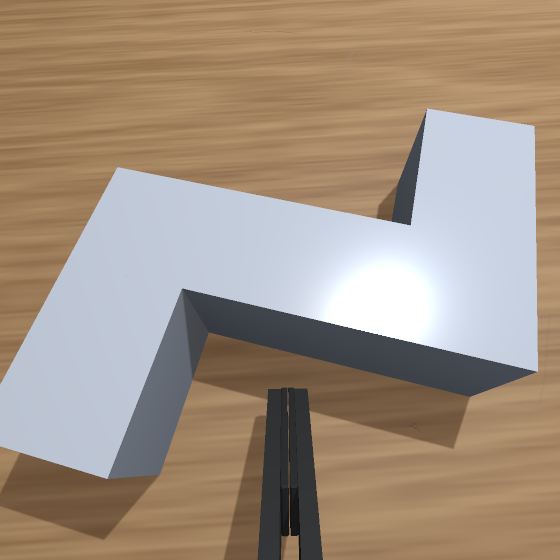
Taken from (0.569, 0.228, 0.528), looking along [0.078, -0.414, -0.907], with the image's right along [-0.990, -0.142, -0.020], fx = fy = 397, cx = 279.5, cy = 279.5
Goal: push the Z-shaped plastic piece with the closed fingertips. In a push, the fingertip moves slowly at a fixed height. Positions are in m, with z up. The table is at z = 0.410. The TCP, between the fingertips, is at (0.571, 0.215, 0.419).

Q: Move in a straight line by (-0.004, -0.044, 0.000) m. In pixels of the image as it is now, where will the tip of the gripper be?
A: (321, 264)

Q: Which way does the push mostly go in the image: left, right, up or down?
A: up

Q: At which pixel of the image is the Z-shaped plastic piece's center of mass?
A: (298, 285)

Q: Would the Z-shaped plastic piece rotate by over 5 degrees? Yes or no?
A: Yes

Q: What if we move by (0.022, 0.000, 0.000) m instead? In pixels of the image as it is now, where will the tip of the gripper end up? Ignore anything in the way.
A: (208, 396)
